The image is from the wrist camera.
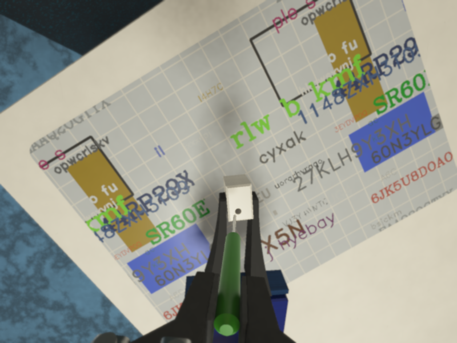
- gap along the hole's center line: 15.6 mm
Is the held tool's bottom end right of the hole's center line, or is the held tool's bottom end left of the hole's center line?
left
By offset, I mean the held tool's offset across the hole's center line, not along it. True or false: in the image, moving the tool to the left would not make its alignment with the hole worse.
False
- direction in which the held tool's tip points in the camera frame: [0.06, -0.20, 0.98]
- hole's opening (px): (238, 211)
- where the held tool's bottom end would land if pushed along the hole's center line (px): (232, 205)
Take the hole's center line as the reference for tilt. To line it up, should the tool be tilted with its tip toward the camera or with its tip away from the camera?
Tilt it 3° with its tip toward the camera.
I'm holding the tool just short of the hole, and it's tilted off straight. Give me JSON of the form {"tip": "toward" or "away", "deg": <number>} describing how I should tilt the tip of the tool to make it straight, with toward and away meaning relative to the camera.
{"tip": "toward", "deg": 3}
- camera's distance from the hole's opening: 17.3 cm
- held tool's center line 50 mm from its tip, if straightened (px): (247, 258)
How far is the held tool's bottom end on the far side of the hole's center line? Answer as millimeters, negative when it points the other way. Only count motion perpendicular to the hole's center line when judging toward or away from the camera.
-5.6
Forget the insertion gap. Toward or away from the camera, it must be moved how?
Away from the camera
